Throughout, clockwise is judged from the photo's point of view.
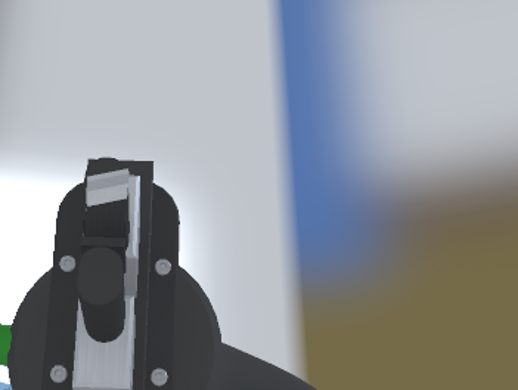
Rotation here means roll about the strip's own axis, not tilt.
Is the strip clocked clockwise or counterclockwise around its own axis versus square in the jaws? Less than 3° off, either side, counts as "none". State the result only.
Counterclockwise
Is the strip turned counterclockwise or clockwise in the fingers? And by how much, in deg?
Counterclockwise, 17°
